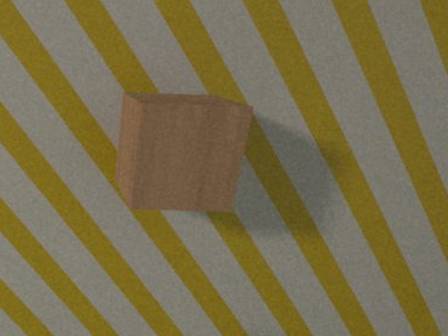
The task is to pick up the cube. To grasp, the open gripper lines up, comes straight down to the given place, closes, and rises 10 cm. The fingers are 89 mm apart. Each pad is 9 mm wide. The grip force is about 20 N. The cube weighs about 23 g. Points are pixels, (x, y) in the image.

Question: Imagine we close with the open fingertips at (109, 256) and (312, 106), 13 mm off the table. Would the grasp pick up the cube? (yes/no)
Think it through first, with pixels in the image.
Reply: Way in: clear.
The fingers overlap it by 21 mm from their tips.
They meet a corner or a slope.
That's too steep for friction to hold.
Answer: no
